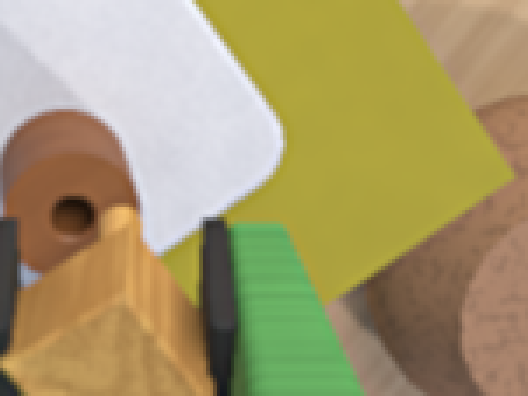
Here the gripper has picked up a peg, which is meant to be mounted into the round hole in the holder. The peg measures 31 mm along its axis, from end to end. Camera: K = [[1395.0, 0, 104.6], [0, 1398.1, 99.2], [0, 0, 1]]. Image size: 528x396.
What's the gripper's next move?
Swing the peg's back end 9° to the right, pivoting on its leading end. Shift the peg 5 mm to the left and 1 mm away from the viewer. Then slide it straight in.
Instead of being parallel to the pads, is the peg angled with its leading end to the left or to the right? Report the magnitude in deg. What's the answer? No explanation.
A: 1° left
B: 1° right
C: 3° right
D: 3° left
C
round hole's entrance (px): [72, 217]
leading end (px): [121, 226]
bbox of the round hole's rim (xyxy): [50, 197, 94, 238]
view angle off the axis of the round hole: 24°
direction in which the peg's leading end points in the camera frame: [0.05, -0.36, 0.93]
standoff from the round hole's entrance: 8 mm
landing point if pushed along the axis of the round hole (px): [114, 198]
